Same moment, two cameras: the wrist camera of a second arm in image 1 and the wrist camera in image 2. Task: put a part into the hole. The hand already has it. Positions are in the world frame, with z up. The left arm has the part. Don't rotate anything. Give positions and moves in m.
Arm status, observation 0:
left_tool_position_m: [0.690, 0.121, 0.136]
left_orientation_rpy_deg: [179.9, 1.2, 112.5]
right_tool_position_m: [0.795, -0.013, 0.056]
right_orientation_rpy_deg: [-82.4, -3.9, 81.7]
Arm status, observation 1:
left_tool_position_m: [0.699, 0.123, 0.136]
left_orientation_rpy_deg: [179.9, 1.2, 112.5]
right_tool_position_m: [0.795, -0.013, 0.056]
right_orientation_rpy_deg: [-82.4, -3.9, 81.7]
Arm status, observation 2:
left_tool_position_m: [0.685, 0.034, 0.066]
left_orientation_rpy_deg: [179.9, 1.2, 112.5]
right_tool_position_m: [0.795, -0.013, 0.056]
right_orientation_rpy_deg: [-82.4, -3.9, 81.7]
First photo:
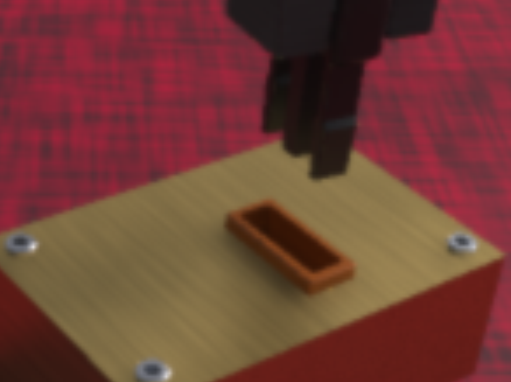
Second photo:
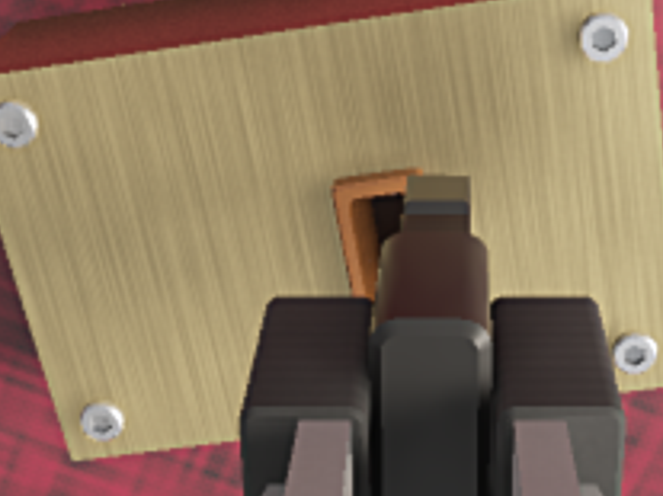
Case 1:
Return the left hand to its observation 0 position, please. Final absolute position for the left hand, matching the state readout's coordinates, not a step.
[0.690, 0.121, 0.136]
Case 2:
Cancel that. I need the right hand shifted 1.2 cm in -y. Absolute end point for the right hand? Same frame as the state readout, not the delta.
[0.795, -0.025, 0.056]
